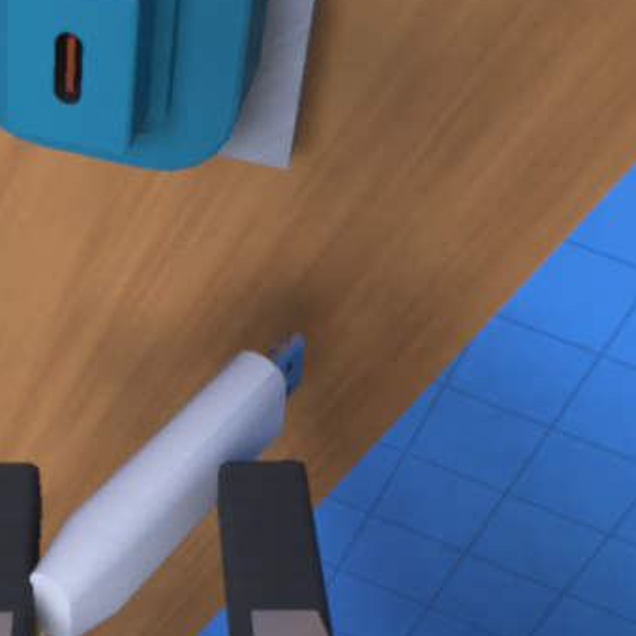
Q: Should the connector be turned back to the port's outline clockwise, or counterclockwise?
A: clockwise

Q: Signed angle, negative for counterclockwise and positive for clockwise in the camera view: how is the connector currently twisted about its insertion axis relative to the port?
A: -4°

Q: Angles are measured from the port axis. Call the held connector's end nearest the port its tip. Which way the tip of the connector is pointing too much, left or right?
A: It points too much to the right.

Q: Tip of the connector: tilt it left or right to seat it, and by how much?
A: Left by 20°

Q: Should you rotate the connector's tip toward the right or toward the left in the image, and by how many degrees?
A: Toward the left, 20°

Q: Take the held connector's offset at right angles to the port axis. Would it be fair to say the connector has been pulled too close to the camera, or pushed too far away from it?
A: pushed

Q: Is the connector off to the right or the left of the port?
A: It's off to the right.
